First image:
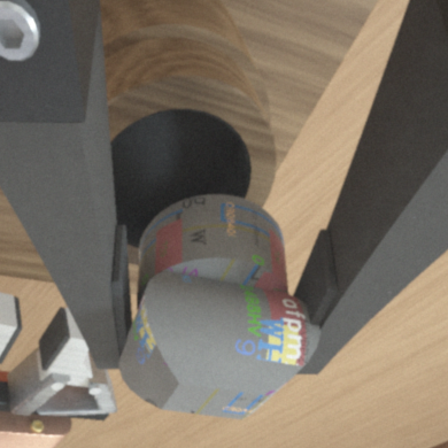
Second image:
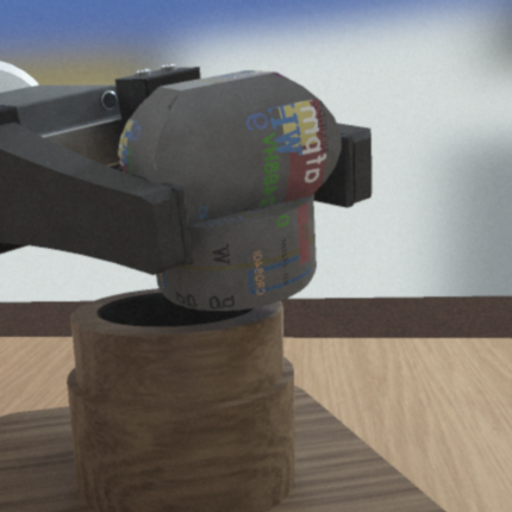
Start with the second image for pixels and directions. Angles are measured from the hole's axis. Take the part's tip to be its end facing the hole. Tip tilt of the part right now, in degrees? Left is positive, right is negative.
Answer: -4.2°

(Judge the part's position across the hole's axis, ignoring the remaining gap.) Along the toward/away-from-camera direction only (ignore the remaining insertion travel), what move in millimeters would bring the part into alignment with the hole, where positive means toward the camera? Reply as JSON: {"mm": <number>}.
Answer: {"mm": -4.6}

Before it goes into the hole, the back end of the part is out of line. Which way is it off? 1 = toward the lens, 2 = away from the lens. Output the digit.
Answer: 1

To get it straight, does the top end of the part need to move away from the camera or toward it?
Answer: Away

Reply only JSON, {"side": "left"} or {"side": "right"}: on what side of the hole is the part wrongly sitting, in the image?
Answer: {"side": "right"}
